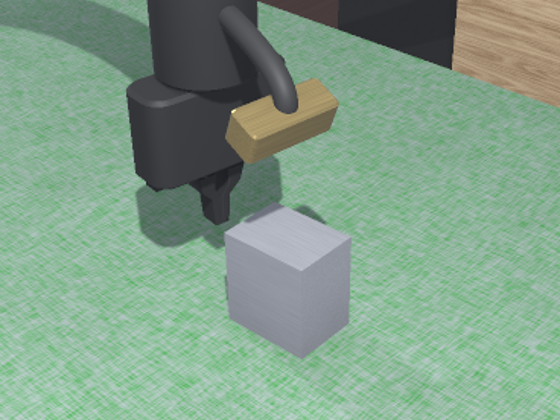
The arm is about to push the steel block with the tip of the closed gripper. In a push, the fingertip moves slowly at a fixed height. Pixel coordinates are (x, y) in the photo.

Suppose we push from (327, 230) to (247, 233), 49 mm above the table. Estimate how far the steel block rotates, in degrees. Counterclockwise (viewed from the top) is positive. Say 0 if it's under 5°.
34
